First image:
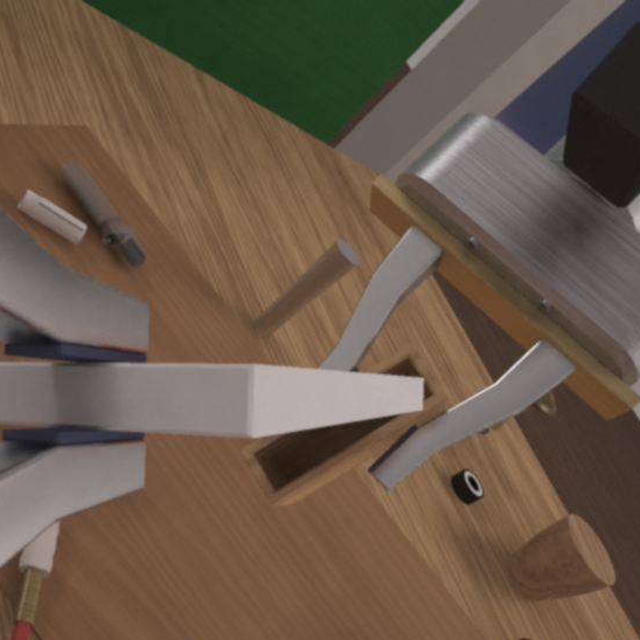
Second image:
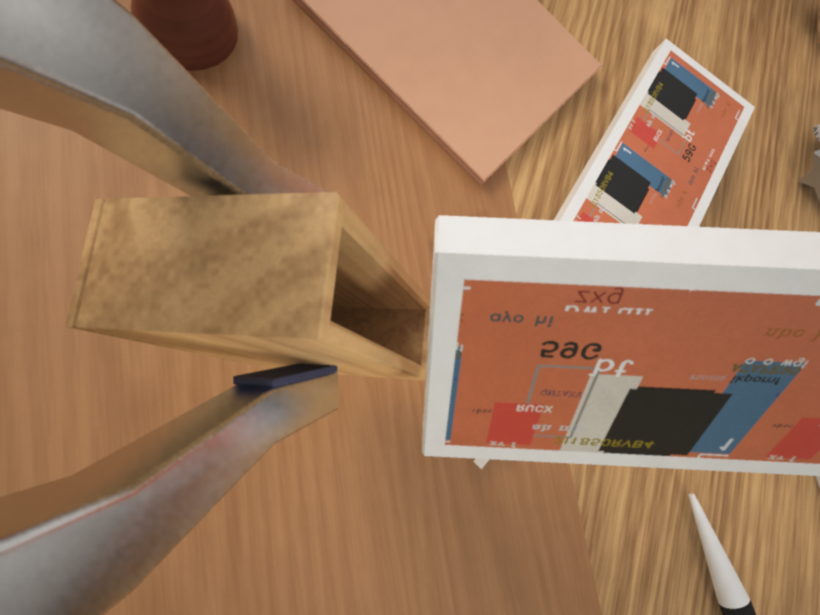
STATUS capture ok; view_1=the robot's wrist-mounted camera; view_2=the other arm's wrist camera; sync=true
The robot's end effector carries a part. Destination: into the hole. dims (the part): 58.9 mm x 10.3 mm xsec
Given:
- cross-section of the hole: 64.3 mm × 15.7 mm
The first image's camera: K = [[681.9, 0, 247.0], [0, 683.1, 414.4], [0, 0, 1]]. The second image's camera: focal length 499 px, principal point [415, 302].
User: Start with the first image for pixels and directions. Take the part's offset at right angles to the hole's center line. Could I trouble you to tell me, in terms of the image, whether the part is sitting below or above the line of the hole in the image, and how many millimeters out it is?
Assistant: Above, 10.3 mm

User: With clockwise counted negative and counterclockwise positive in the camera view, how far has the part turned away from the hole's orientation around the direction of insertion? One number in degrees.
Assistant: -35°

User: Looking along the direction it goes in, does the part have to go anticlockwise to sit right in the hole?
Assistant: Yes

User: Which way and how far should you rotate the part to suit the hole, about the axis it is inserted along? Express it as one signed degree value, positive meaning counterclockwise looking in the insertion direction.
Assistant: +35°

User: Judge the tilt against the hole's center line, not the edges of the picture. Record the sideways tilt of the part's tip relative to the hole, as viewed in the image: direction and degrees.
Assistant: Right, 11°

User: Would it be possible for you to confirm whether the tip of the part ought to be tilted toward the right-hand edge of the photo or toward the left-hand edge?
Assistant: It ought to be tilted toward the left-hand edge.

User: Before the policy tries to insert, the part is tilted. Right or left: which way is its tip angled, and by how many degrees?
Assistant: Right, 11 degrees

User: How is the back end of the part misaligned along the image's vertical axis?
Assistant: Tilted down

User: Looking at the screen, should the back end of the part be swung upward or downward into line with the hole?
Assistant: upward

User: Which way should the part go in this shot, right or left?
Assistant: It should go right.

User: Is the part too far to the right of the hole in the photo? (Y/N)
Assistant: N
